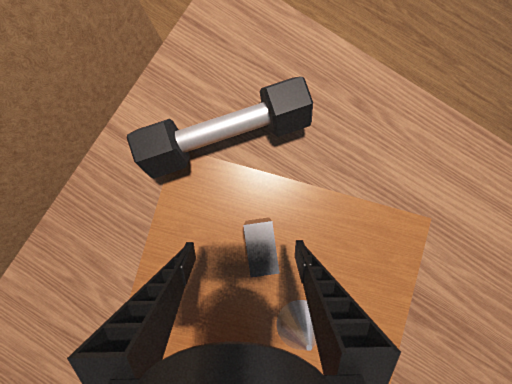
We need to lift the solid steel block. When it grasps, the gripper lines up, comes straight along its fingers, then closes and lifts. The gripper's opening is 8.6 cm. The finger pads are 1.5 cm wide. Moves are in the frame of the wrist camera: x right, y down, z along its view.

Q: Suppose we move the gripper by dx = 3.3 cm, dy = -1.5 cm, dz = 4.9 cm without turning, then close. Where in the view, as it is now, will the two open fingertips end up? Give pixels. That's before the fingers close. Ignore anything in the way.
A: [237, 224] and [316, 223]

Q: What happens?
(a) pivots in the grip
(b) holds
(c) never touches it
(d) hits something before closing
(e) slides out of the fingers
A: b

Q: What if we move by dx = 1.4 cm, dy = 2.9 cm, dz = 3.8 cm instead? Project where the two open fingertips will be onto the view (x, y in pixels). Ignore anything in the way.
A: [219, 268] and [301, 267]

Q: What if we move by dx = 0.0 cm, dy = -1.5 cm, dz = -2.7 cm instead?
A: [184, 240] and [301, 238]
